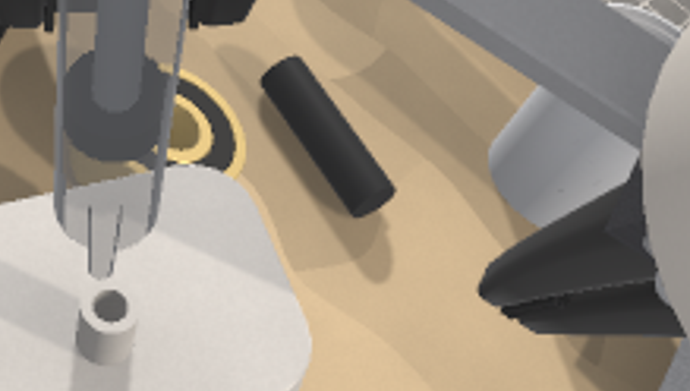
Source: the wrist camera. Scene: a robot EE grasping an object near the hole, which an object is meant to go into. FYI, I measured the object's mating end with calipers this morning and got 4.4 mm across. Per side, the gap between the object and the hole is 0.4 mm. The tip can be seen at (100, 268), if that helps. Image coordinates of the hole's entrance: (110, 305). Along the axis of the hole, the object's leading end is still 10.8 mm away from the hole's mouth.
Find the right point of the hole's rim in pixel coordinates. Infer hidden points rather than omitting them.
(128, 309)

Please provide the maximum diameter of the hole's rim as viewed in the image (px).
36

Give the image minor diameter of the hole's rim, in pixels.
32

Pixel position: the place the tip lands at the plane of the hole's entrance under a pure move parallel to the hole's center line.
(94, 304)

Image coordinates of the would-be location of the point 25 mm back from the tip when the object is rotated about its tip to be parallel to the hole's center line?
(115, 172)

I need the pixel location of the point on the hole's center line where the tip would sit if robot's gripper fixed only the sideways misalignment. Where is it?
(116, 269)

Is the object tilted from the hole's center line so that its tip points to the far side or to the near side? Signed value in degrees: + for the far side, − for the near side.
+6

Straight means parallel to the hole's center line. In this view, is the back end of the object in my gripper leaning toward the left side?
Yes

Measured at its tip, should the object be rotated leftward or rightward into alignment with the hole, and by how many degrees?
Leftward, 2°
